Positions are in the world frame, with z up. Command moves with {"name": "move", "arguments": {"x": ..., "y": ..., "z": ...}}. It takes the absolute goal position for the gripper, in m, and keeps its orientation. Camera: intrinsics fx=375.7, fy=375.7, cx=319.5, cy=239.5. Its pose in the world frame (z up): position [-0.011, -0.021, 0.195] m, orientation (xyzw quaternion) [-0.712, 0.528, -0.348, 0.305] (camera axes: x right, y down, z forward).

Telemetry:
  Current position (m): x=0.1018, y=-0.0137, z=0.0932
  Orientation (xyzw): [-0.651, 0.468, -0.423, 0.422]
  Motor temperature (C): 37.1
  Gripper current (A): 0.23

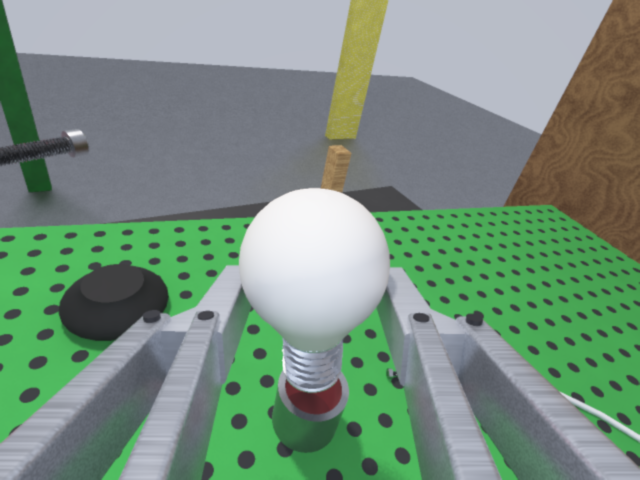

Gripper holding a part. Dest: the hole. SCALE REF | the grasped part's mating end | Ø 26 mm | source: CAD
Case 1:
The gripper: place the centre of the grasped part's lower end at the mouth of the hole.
{"name": "move", "arguments": {"x": 0.1033, "y": -0.0166, "z": 0.0788}}
